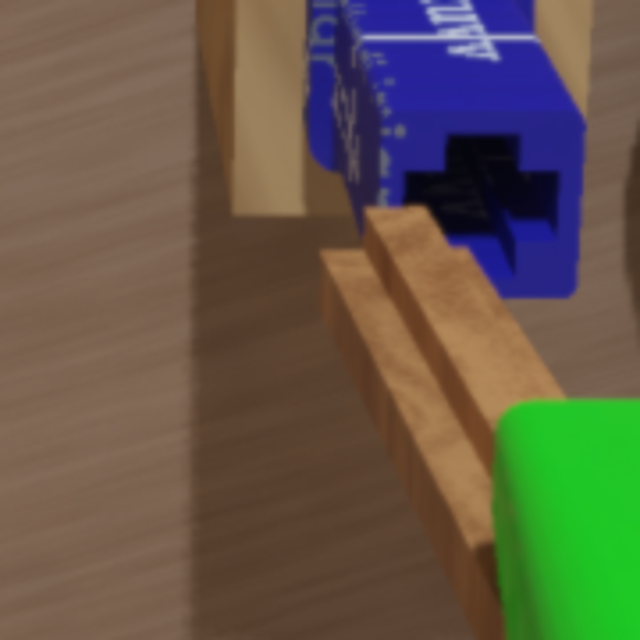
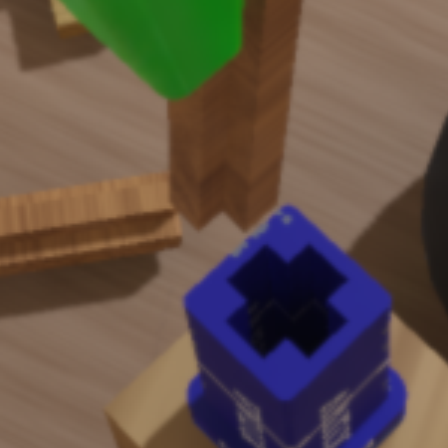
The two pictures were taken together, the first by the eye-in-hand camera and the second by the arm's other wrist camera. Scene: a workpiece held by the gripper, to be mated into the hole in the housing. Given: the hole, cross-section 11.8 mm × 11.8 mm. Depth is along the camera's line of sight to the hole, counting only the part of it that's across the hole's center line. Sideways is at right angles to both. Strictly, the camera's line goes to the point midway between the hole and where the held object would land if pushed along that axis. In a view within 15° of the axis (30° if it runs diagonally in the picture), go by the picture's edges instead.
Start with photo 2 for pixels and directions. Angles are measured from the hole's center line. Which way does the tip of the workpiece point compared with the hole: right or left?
Left
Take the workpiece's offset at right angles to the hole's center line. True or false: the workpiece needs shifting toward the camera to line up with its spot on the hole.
True
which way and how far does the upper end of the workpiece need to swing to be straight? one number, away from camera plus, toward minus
+2°
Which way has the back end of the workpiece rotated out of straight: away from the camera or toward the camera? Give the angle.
Toward the camera, 2°
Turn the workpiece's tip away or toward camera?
toward
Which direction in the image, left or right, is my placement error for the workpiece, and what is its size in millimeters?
Left, 4.6 mm
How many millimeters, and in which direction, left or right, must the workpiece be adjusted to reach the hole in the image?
4.6 mm, right
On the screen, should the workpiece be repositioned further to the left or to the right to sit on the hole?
It should be repositioned further to the right.
